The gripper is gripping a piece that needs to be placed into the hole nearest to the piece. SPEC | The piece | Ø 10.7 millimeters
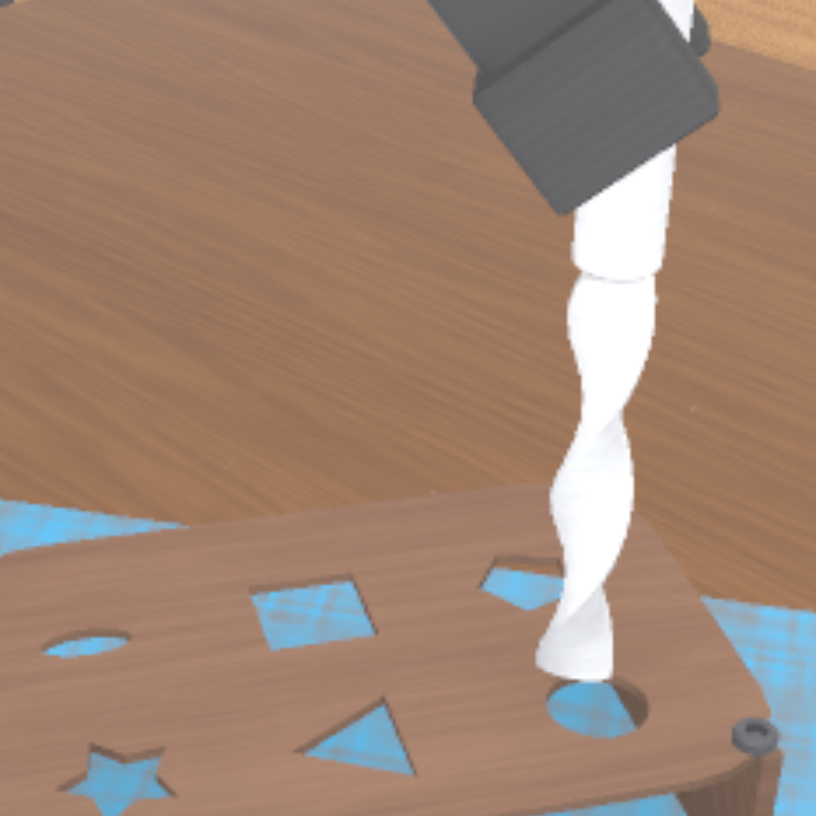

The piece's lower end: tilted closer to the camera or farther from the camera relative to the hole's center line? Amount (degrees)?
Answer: Farther, 1°
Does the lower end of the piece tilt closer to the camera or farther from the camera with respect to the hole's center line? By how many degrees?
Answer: Farther, 1°
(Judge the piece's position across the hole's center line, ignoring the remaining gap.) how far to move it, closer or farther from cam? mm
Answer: closer, 7.0 mm
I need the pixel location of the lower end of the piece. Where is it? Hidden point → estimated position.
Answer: (573, 668)
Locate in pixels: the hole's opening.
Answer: (597, 704)
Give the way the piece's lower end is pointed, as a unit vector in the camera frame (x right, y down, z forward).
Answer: [-0.02, 0.81, 0.59]
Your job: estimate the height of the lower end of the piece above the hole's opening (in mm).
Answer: 0.2 mm
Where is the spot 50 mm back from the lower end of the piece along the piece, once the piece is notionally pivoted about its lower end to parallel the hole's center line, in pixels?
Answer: (604, 346)
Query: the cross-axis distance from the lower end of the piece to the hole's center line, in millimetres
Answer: 8.0 mm
